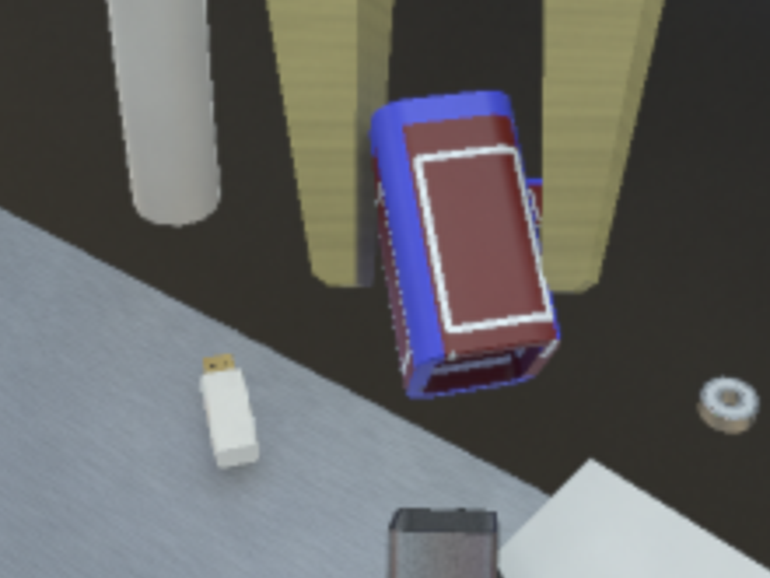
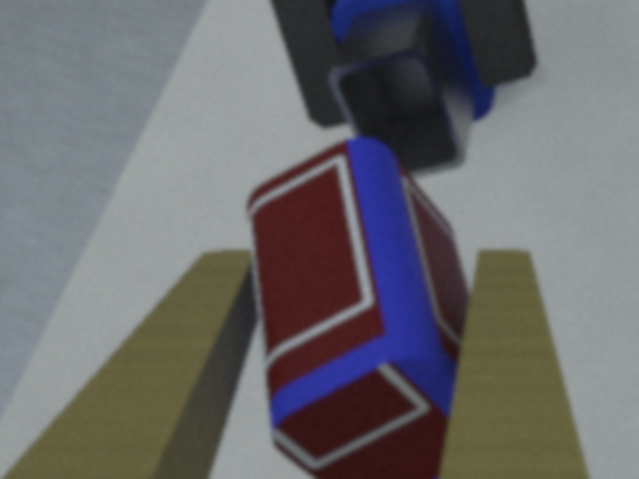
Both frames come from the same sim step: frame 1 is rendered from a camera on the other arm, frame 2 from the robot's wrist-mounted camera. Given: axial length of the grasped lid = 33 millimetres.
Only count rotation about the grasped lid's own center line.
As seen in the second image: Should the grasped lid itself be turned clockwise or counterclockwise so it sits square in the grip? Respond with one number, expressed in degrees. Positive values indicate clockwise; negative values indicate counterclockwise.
23.4
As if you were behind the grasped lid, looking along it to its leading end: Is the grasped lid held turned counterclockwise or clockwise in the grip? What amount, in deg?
Counterclockwise, 23.4°
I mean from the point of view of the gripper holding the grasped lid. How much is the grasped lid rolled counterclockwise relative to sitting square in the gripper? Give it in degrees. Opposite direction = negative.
23.4
